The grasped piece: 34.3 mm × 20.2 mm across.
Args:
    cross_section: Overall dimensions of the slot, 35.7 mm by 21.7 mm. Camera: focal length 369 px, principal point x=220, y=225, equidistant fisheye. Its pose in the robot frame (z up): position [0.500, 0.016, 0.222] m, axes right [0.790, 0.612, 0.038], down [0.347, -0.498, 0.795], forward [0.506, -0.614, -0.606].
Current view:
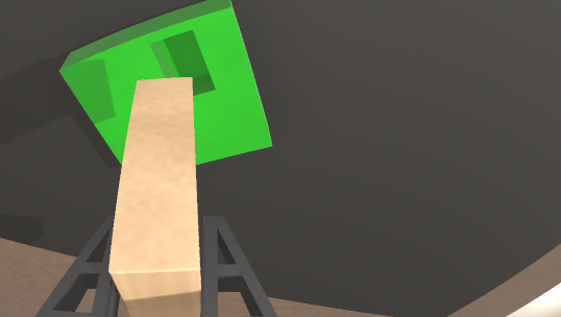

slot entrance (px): x=183, y=67
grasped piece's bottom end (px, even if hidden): x=168, y=114
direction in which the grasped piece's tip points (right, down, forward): [-0.07, -0.80, 0.60]
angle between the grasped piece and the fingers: 4°
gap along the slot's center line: 44.2 mm
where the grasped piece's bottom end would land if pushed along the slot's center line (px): x=174, y=63
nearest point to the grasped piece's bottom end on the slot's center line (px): x=179, y=119
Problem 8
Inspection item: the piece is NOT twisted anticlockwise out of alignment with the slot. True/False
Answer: True
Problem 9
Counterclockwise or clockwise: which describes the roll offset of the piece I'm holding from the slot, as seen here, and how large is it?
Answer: Clockwise, 18°.
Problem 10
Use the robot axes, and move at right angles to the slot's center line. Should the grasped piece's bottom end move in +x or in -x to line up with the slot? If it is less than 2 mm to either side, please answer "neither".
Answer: +x
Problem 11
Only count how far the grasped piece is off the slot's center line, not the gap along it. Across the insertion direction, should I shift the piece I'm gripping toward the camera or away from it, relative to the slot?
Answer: I should shift it away from the camera.
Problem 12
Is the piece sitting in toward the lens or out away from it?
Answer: in
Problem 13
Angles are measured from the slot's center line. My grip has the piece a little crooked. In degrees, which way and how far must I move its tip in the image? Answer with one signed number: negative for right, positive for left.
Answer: -2°
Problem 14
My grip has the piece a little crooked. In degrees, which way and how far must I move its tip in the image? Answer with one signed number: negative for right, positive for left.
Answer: -2°
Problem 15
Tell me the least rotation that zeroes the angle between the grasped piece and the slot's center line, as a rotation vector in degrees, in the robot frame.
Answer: [1, -2, 0]
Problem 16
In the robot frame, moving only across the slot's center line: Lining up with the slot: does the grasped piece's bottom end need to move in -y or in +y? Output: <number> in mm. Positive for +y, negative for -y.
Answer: 0.9
